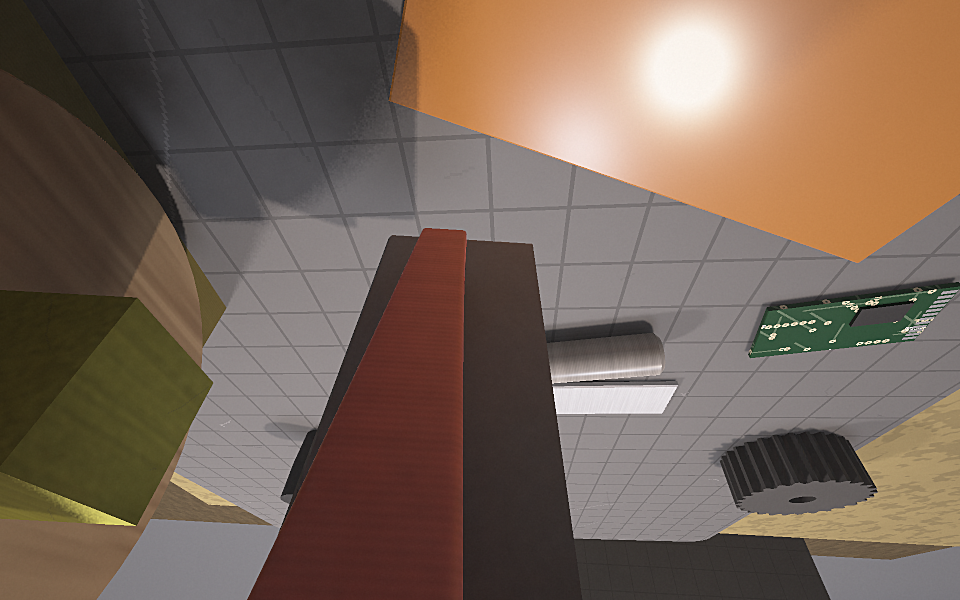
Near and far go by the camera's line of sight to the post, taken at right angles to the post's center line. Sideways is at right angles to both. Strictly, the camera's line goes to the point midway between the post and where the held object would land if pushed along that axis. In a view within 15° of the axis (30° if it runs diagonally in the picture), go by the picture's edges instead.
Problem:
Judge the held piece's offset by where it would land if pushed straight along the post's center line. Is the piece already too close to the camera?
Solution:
Yes
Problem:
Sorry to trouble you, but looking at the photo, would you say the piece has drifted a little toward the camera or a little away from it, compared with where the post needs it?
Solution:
toward
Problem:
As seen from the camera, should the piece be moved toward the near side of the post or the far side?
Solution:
far
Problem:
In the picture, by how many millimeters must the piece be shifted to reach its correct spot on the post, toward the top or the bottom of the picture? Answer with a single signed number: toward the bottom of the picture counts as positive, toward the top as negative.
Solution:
-4.2 mm
